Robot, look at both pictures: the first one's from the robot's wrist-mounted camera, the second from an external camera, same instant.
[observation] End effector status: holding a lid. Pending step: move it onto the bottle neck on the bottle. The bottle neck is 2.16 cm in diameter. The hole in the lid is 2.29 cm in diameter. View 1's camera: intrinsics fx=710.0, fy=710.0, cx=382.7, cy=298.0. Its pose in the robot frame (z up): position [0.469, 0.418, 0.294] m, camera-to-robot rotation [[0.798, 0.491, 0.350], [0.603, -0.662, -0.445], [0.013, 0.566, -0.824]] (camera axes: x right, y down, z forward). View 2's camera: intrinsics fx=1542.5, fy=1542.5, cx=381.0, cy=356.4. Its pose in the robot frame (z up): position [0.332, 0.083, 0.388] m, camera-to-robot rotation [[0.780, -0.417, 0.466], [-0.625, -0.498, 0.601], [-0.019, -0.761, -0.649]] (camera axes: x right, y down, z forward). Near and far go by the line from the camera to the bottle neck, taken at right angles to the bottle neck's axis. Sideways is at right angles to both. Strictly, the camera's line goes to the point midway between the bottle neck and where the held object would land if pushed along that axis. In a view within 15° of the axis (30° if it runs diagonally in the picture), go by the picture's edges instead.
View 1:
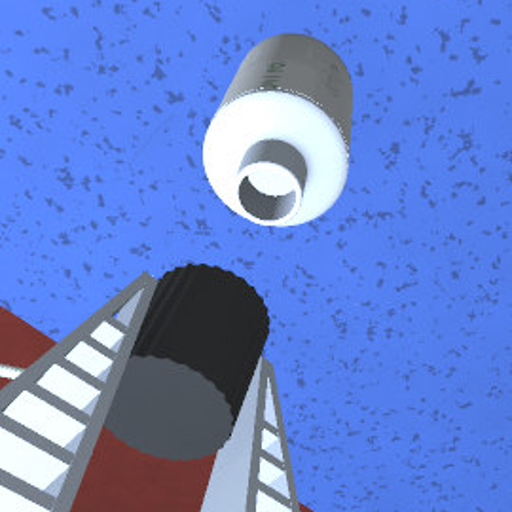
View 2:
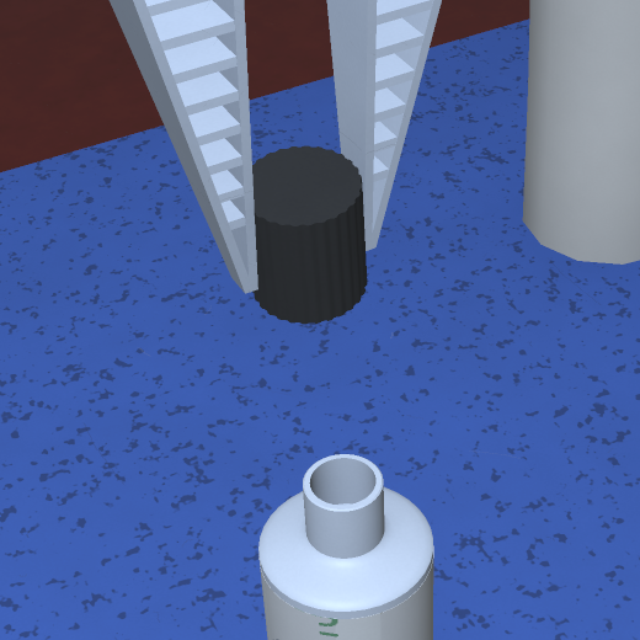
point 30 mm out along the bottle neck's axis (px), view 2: (338, 397)
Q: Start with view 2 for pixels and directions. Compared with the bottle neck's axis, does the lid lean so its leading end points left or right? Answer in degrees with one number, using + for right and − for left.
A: +1
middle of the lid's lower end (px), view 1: (210, 314)
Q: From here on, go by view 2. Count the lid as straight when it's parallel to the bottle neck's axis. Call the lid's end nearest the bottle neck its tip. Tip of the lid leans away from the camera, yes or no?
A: Yes
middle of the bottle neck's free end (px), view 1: (267, 195)
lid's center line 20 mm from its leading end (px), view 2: (304, 219)
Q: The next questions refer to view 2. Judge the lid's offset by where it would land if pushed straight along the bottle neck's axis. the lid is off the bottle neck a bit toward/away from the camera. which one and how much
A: toward, 2.3 mm
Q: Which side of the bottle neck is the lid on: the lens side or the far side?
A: the lens side
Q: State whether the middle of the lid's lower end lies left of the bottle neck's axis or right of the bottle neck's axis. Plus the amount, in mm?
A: 5.6 mm left
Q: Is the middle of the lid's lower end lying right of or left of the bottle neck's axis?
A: left
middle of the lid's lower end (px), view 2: (309, 282)
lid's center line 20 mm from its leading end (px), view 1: (180, 374)
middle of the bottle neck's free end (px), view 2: (342, 481)
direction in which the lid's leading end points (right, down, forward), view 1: [0.10, -0.58, 0.81]
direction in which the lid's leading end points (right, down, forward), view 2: [0.03, 0.68, 0.73]
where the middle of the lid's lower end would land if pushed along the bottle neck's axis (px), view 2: (322, 488)
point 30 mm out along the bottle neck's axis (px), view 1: (253, 244)
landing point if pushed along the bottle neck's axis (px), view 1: (253, 181)
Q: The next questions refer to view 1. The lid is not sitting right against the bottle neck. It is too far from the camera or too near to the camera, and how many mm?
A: Too near to the camera, by 3.0 mm.
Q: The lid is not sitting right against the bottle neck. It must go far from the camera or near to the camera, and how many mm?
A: Far from the camera, by 3.0 mm.
